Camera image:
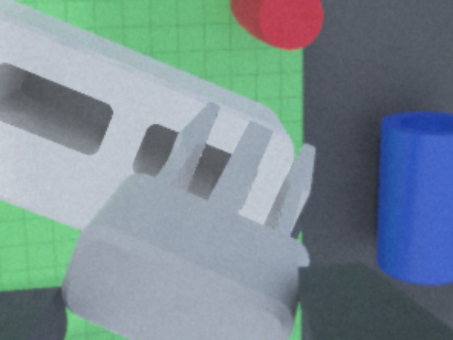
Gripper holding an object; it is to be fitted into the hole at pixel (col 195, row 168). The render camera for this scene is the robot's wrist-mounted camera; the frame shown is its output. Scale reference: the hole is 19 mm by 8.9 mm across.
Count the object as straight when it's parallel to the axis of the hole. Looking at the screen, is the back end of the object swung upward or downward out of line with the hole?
downward

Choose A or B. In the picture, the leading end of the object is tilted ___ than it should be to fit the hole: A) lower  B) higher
B

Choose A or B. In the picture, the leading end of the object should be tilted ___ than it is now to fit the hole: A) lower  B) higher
A

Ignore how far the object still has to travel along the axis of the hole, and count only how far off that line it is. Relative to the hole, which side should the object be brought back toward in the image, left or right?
Left

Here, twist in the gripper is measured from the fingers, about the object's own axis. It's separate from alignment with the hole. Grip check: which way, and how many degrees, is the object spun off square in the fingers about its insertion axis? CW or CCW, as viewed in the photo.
CW 26°

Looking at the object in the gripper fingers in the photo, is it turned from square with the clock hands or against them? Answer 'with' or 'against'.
with

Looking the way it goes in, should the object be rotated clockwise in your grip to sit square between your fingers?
No

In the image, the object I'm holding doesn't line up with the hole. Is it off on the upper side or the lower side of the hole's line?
upper

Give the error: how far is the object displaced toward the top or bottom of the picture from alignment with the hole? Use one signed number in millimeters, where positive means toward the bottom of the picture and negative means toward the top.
-6 mm

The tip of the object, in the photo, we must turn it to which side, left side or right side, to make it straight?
left
